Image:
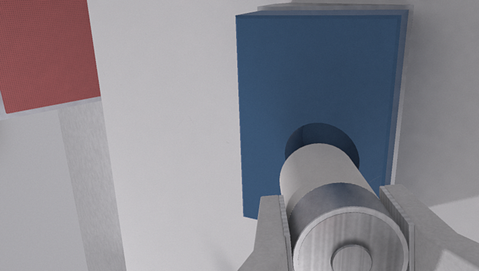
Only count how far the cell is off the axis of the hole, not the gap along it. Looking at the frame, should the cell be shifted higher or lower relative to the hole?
Higher

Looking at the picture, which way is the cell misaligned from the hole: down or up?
Down

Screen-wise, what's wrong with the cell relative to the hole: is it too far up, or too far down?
It's too far down on the screen.

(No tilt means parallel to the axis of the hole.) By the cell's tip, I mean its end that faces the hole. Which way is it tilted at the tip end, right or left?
left

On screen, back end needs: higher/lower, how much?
Lower, 6.7°

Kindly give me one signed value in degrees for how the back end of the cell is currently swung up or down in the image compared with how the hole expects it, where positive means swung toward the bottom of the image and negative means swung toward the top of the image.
-6.7°

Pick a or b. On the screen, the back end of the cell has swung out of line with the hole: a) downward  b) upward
b

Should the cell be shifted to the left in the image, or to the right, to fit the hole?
It should be shifted to the left.
